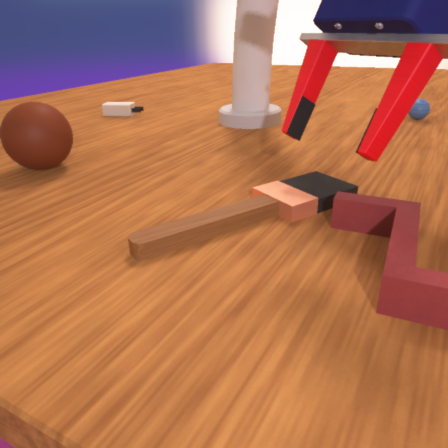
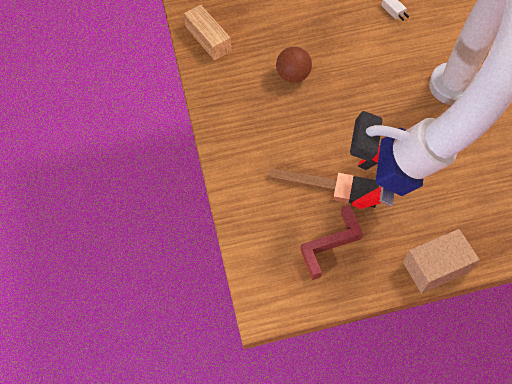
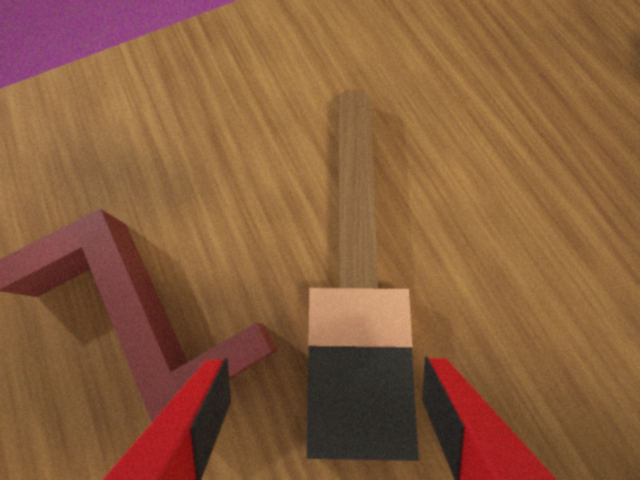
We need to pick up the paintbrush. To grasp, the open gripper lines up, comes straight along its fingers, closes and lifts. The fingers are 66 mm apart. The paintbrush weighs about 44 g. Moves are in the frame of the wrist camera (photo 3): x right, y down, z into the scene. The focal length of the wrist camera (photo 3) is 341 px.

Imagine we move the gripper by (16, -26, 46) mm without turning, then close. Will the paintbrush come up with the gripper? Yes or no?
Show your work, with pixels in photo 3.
Open fingertips: (289, 286) and (428, 285)
Their height above the table: 12 mm
Way in: clear.
The fingers overlap it by 6 mm from their tips.
Width at the pads: 46 mm
Once gripped, the pads press on it head-on.
Weight: about 44 g
Center of mass: (357, 286)
The pads can hold that.
Answer: Yes
